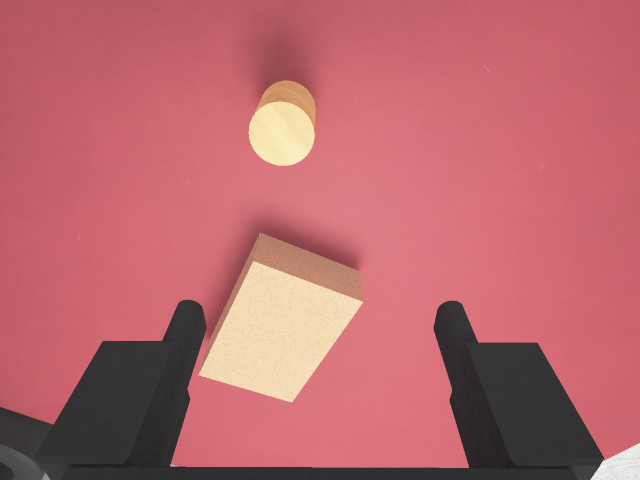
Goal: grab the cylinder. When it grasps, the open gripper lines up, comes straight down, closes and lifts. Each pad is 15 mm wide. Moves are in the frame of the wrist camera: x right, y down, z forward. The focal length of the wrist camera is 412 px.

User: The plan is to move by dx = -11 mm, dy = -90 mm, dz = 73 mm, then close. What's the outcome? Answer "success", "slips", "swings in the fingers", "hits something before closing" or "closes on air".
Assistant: success
